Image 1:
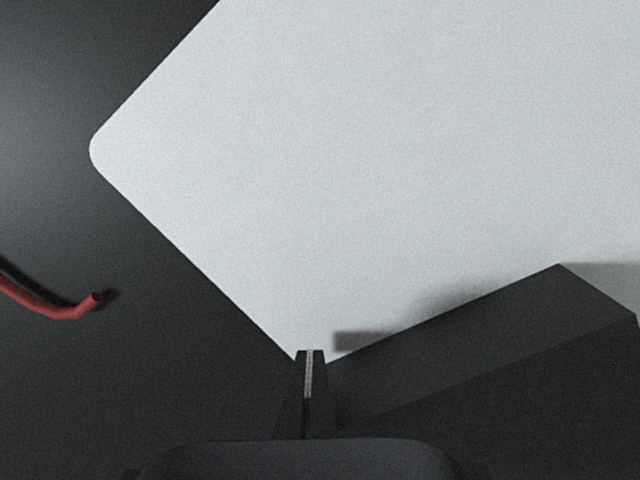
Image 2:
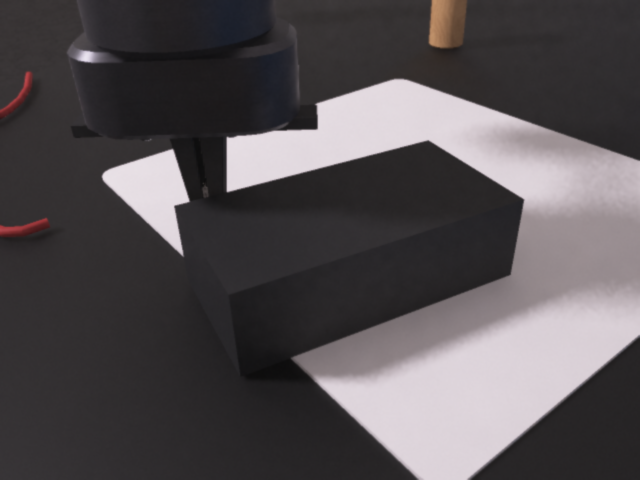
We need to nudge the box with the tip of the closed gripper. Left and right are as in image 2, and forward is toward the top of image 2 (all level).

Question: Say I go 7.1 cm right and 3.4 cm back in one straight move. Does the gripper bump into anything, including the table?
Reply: Yes
